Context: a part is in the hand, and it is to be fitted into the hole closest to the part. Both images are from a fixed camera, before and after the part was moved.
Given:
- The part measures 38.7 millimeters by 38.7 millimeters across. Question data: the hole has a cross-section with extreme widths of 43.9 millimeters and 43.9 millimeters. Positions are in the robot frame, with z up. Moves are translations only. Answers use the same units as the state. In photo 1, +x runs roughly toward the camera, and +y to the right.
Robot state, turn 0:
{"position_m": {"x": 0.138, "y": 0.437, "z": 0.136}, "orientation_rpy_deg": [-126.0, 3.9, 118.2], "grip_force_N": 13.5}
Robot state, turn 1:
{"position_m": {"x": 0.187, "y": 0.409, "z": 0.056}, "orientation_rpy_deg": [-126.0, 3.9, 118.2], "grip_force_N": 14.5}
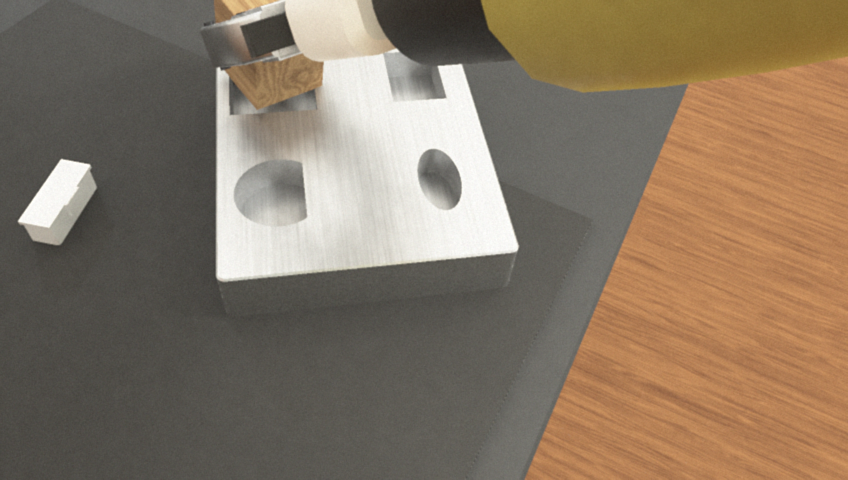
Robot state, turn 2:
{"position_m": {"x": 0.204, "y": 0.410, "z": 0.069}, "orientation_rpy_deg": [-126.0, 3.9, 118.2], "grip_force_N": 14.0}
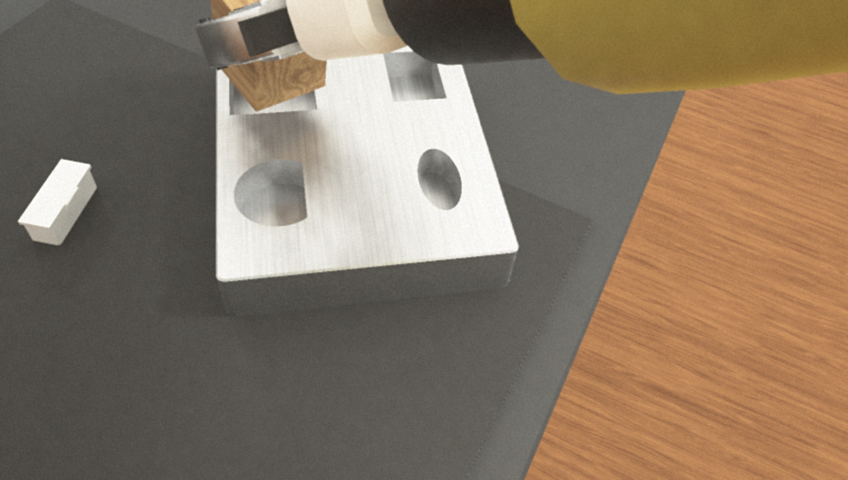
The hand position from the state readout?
{"x": 0.204, "y": 0.410, "z": 0.069}
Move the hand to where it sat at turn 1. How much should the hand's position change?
{"x": -0.017, "y": -0.001, "z": -0.013}
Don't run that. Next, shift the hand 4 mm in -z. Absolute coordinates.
{"x": 0.204, "y": 0.410, "z": 0.065}
